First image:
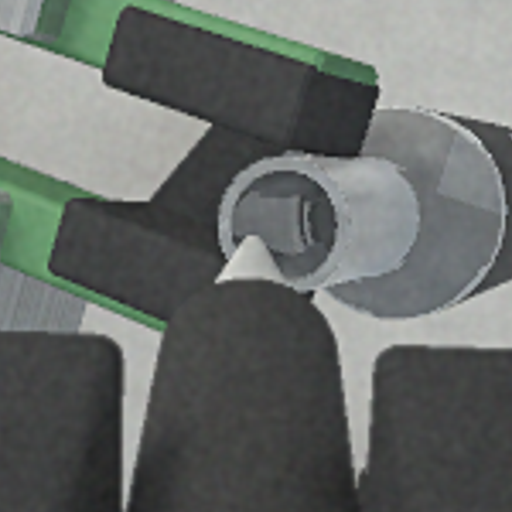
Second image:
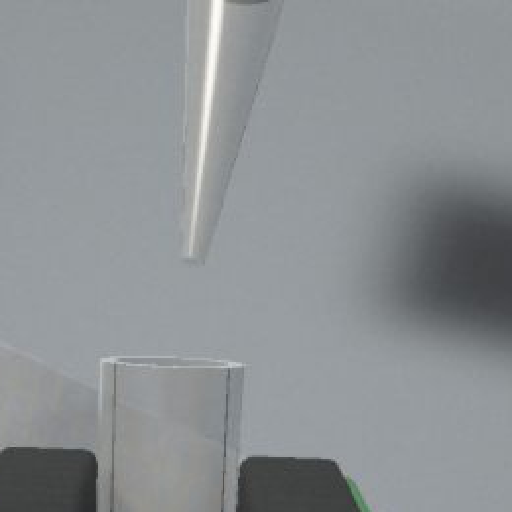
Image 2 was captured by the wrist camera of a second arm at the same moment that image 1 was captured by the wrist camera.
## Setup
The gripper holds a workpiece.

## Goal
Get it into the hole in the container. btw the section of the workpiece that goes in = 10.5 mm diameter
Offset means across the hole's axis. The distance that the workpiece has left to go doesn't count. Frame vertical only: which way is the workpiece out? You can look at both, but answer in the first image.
Toward the bottom

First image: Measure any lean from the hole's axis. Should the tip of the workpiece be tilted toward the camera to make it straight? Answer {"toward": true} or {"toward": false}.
{"toward": true}

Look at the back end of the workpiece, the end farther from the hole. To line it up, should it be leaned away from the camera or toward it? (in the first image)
Away

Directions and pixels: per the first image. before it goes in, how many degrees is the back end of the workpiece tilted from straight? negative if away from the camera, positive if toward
+16°

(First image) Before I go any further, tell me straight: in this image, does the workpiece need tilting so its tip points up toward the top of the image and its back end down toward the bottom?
No
